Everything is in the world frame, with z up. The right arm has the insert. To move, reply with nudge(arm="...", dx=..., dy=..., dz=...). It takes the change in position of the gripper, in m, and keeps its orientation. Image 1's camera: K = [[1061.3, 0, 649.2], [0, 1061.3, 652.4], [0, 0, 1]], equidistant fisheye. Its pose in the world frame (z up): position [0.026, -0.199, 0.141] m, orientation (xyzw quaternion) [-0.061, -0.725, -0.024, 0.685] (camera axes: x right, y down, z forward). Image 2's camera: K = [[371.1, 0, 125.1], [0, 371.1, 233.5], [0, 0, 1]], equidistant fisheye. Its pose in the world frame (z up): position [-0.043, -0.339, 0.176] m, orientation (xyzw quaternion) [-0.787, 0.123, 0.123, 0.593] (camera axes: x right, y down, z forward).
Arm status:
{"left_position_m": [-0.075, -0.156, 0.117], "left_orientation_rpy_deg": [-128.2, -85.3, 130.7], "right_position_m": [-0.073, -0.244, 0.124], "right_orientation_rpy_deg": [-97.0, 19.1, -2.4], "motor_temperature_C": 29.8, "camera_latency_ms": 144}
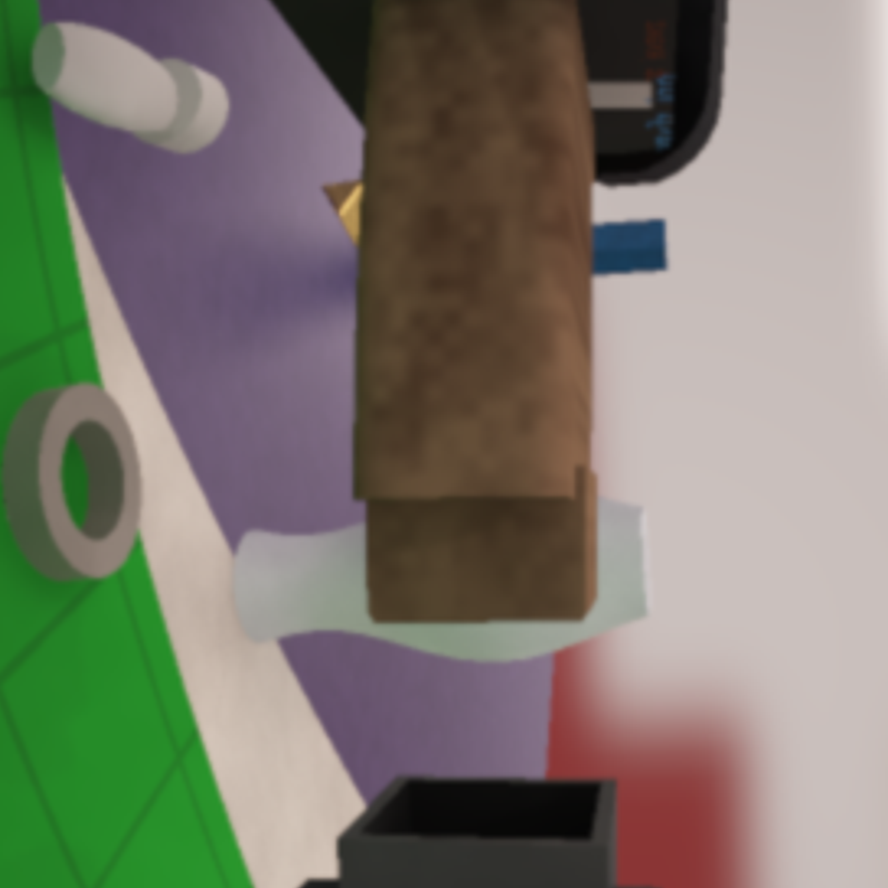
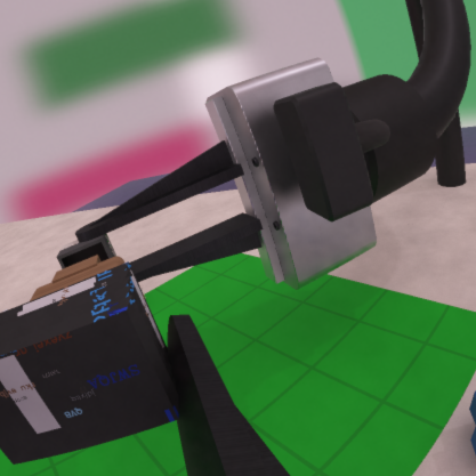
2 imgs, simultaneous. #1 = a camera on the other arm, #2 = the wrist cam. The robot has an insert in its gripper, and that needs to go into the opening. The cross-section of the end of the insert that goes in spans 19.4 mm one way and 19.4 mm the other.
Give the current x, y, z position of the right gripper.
[-0.073, -0.244, 0.124]
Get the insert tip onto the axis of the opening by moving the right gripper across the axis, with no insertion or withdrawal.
nudge(arm="right", dx=0.000, dy=0.000, dz=-0.001)
